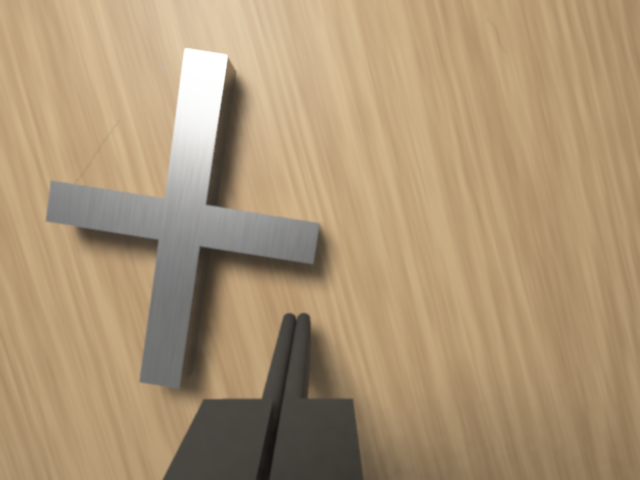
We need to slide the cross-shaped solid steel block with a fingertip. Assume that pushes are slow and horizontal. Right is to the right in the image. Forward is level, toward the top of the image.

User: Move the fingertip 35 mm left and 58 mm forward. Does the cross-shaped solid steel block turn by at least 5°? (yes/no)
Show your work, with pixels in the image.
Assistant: The push goes from (297, 333) to (200, 175).
In the image, it goes mostly up.
The center of mass is at (189, 222).
The push's line passes right of the center of mass.
Pushing up, right of the center of mass, turns it counterclockwise.
Answer: yes
